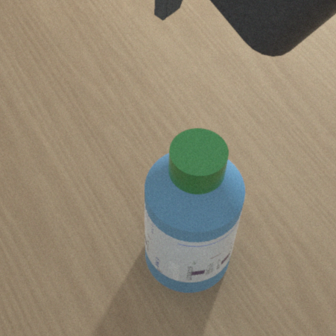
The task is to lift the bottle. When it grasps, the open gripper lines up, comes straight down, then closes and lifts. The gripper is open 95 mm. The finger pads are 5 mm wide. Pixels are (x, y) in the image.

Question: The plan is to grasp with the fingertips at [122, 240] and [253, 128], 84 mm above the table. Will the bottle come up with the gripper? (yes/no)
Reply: yes
